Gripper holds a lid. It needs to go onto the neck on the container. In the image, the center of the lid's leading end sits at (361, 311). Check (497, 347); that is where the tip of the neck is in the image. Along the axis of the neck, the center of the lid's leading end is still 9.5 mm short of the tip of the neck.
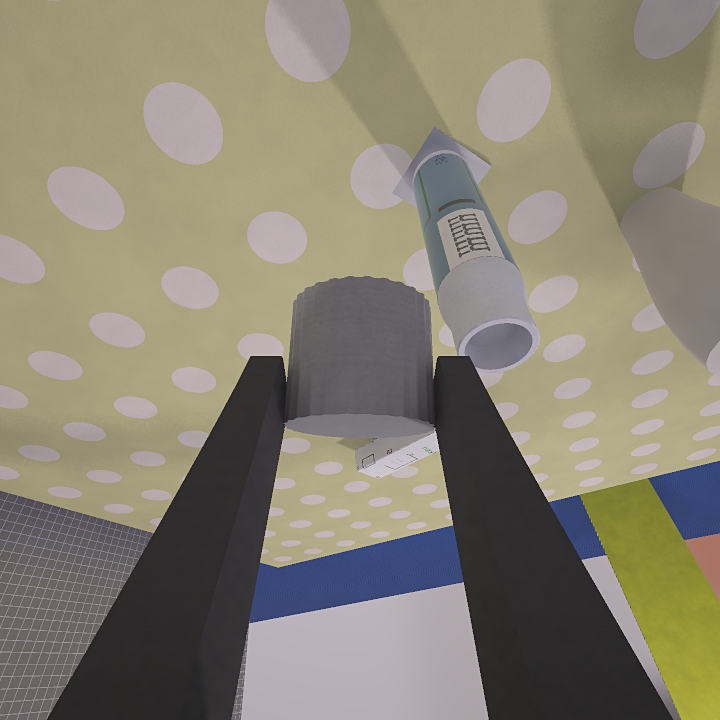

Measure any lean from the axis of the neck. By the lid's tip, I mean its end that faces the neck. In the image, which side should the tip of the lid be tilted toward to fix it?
Left
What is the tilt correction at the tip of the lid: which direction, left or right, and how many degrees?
Left, 8°
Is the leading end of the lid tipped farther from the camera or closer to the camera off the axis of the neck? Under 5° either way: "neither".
closer
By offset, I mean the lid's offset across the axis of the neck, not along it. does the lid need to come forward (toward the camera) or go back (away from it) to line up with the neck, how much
back, 29 mm
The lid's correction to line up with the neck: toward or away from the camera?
Away
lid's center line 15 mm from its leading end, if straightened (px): (361, 367)
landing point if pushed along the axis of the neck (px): (361, 283)
